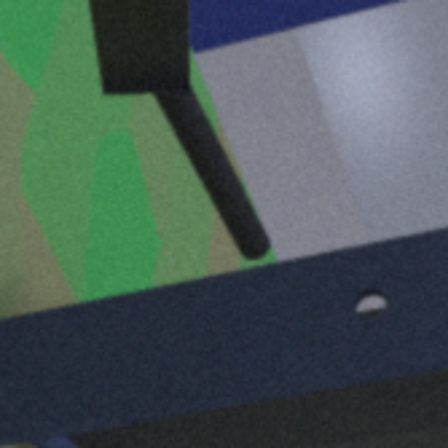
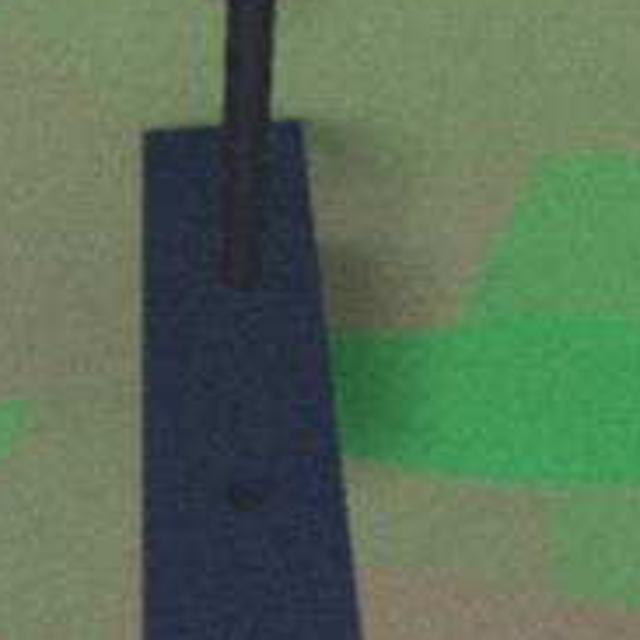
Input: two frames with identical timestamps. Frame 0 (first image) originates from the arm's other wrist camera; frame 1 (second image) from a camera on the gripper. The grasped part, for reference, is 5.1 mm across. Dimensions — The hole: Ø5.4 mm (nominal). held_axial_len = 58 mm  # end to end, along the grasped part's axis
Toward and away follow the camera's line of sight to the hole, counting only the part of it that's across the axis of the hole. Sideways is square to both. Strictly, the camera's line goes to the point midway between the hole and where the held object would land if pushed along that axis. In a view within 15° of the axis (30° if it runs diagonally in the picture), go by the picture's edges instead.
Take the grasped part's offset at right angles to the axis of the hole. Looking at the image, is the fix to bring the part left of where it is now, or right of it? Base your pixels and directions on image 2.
The fix is to bring it left.
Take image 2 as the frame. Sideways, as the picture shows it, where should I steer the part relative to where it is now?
Further left
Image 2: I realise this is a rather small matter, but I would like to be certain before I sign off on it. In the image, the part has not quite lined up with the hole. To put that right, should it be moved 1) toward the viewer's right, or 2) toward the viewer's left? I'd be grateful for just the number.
2
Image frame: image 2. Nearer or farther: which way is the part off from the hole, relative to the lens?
Farther
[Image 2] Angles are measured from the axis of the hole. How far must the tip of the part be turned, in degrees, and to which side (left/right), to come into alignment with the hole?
5 degrees, right
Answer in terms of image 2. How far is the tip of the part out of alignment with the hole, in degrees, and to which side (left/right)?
5 degrees, left
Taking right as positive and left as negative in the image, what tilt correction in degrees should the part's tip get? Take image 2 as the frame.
5°
